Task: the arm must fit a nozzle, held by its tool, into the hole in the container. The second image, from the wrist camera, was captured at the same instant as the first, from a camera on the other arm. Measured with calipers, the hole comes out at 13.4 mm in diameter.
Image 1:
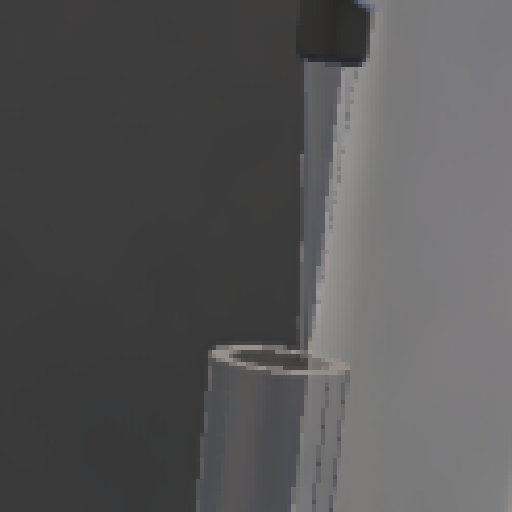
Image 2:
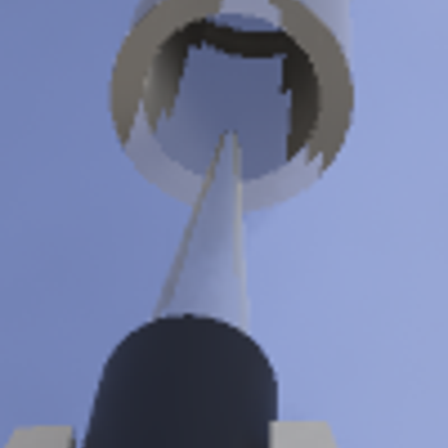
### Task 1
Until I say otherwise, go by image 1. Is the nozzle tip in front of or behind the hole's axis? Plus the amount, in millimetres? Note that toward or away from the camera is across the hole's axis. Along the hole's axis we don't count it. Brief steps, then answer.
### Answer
Image 1: tip at (302,359), hole at (279,359)
Image 2: tip at (229,140), hole at (231,98)
Let g be the gap along the axis, d the offset away from image 1's camera, and s the offset to the right in image 1
s ≈ 3.0 mm
In image 1 it looks 0.4 mm out along the axis: 0.98 g + 0.17 d = 0.4
In image 2 it looks 0.3 mm across the axis (right is positive): 0.94 d - 0.34 s = 0.3
Solving: g = 0.2 mm, d = 1.4 mm
Final answer: behind, 1.4 mm

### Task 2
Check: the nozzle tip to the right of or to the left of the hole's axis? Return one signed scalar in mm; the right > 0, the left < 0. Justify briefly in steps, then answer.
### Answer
Tip at (302,359), hole at (279,359)
Gap along the axis ≈ 0.2 mm
Pushed straight in, it lands at (302,360)
Its miss has a component of 22.4 px to the right
Scale that way ≈ 7.58 px/mm
Offset = 22.4 / 7.58 = 3.0 mm
Final answer: 3.0
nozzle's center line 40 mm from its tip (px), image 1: (331,57)
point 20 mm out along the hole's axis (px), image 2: (214,196)
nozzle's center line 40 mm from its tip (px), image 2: (189,394)
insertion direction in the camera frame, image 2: [-0.02, -0.24, 0.97]
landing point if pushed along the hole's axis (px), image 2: (229,139)
